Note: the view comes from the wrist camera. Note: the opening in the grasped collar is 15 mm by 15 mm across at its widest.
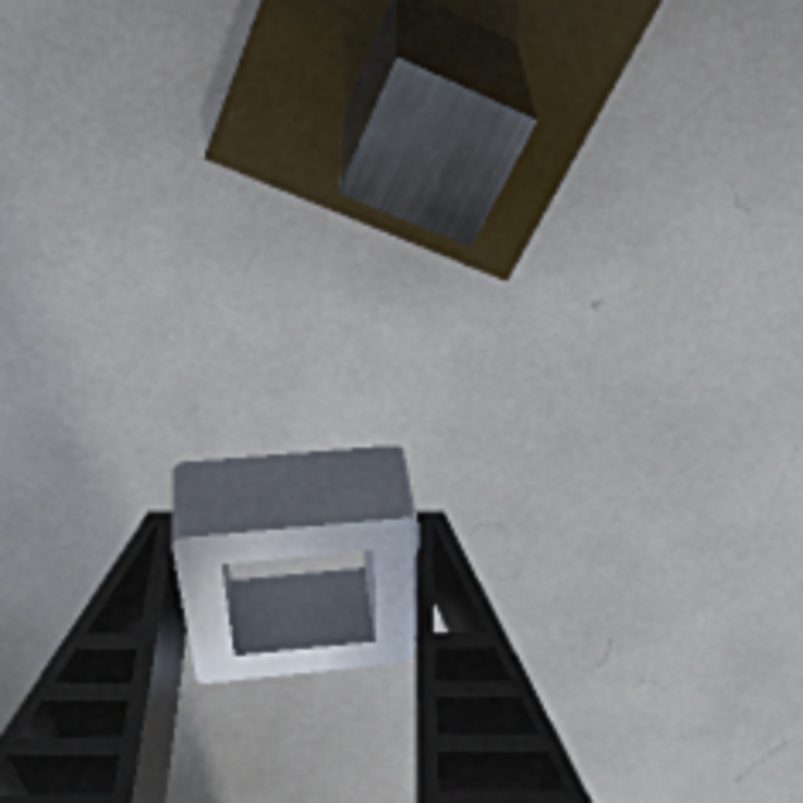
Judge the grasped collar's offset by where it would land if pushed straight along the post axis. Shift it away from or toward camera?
Toward
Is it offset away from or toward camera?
Away
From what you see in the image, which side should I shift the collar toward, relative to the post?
The right
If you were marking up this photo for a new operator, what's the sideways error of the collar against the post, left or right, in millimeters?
Left, 13 mm
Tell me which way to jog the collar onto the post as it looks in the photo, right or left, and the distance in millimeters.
Right, 13 millimeters
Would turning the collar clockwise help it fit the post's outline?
Yes.
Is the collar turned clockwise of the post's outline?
No.
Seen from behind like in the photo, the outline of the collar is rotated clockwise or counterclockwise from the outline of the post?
counterclockwise
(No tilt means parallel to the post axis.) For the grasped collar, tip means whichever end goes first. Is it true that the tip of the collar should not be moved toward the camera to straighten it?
Yes
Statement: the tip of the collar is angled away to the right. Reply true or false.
false
